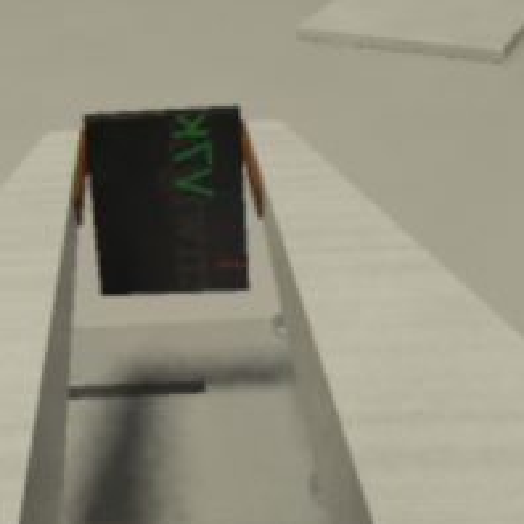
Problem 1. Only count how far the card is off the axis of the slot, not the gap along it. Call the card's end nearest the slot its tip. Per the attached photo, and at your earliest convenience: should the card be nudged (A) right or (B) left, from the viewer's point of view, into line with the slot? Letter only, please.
B
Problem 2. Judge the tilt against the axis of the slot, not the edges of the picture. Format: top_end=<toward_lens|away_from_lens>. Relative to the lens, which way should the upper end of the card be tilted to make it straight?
top_end=away_from_lens
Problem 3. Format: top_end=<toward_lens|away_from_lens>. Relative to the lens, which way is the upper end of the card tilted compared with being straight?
top_end=toward_lens
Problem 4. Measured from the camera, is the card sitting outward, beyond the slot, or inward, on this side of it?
Inward
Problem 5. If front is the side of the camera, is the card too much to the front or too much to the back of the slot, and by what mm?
Too much to the front, 3.2 mm.
